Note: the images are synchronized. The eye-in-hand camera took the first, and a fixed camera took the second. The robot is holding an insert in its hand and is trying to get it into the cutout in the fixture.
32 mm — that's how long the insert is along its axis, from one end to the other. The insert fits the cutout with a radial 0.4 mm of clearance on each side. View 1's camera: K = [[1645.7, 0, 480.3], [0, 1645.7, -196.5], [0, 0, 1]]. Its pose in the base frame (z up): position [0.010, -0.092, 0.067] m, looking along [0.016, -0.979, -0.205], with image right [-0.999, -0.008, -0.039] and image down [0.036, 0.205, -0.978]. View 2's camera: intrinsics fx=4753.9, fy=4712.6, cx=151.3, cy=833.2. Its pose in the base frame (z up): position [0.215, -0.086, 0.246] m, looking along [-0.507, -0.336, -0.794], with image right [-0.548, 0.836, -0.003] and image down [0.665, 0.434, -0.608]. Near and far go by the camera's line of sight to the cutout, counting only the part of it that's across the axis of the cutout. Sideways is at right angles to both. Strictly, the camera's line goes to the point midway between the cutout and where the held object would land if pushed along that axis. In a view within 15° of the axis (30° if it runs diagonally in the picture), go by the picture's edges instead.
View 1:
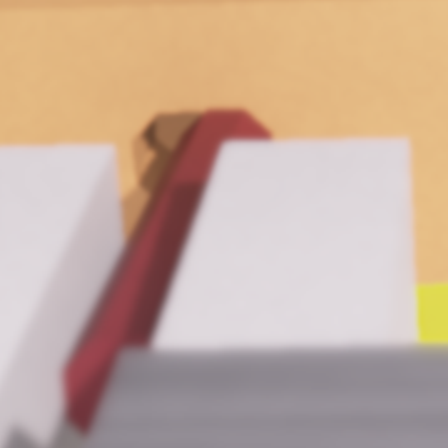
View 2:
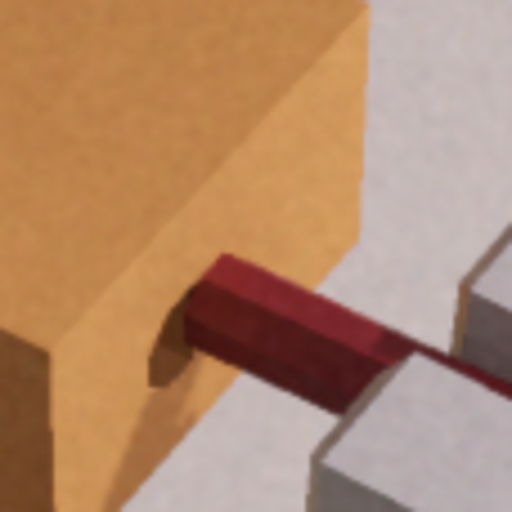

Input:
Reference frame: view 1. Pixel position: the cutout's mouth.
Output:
x=183, y=161

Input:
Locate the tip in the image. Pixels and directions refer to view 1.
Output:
x=228, y=151

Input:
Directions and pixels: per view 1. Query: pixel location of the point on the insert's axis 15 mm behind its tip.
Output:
x=186, y=246

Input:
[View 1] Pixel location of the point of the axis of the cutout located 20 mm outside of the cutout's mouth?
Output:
x=122, y=299

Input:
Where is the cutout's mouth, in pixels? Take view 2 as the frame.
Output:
x=181, y=337

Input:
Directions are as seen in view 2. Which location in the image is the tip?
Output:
x=211, y=300

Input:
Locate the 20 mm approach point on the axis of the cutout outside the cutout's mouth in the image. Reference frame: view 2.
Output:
x=442, y=460

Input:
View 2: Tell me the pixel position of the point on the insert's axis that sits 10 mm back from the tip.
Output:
x=339, y=360

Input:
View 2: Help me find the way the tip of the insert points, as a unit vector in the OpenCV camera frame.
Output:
[-0.83, -0.44, 0.35]

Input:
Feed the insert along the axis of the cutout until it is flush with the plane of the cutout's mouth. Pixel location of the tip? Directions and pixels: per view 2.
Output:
x=208, y=298

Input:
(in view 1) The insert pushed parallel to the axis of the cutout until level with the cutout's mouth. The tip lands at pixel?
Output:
x=228, y=149

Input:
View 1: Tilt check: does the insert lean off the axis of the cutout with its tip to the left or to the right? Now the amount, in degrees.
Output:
1 degree right
